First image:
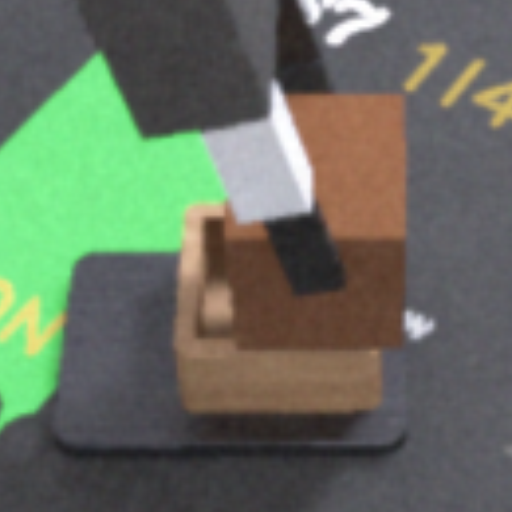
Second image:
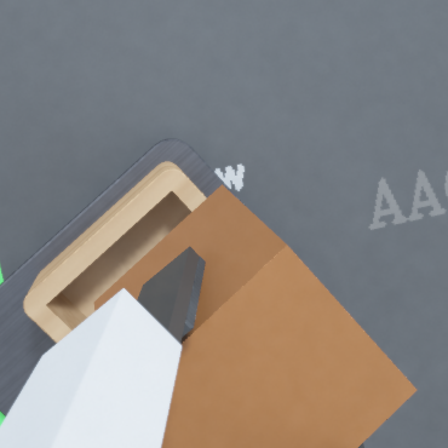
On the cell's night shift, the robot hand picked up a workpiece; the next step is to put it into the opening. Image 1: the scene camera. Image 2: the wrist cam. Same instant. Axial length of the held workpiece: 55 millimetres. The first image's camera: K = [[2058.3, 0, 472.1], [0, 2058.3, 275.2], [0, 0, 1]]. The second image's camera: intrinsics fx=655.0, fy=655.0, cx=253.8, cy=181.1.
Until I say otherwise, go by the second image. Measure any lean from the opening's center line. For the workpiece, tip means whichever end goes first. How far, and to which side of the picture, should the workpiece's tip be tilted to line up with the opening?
4° to the right
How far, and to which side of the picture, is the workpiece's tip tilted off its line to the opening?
4° to the left
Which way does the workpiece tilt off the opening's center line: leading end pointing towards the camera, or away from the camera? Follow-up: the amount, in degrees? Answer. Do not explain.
7° towards
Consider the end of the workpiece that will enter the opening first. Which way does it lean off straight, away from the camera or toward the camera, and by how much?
Toward the camera, 7°
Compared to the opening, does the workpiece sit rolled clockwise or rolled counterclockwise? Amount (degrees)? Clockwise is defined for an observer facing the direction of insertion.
0°
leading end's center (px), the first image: (320, 279)
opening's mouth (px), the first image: (280, 275)
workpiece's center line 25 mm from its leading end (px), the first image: (318, 229)
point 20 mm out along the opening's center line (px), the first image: (278, 228)
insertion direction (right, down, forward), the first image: [-0.04, 0.66, 0.75]
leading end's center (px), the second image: (213, 298)
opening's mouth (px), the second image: (166, 305)
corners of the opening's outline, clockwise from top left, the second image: (45, 305), (171, 190), (279, 305), (161, 416)
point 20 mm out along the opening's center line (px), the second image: (170, 328)
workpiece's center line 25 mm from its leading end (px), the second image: (235, 336)
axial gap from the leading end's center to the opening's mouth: 0.005 m
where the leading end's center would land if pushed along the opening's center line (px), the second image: (211, 293)
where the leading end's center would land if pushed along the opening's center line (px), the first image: (320, 292)
